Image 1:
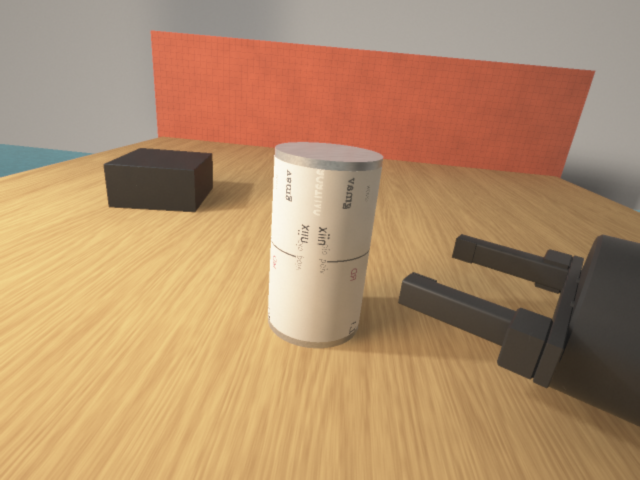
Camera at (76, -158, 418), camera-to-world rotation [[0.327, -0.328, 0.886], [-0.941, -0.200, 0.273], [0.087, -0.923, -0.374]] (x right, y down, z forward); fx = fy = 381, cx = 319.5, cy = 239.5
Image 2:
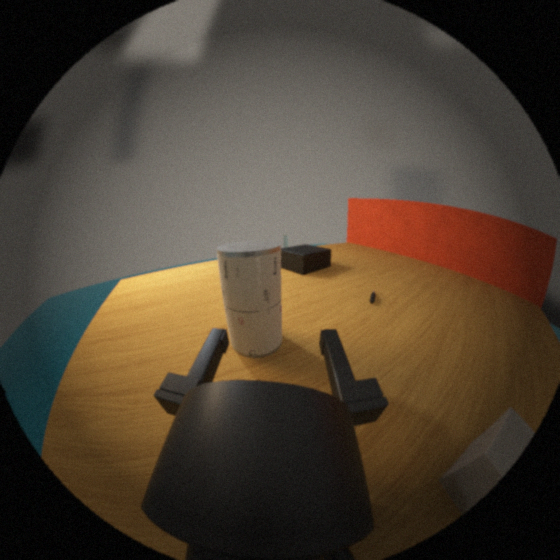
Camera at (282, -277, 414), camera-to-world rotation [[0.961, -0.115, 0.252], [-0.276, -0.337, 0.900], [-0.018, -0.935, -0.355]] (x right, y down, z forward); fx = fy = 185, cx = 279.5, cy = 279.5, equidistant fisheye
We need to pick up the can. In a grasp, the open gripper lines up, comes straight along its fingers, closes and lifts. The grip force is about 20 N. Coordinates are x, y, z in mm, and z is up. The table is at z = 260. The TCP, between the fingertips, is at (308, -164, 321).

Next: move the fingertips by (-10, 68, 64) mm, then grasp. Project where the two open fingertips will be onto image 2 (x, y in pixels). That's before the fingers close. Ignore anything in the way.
(209, 245) and (281, 242)

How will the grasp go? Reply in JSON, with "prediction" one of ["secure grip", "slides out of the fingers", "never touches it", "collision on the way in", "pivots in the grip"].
{"prediction": "secure grip"}

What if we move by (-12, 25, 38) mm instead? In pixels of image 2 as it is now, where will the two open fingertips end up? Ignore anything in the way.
(207, 284) and (296, 283)

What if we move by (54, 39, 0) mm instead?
(279, 305) and (347, 304)

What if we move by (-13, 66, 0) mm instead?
(215, 302) and (281, 303)

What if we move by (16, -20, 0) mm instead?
(251, 349) and (350, 346)
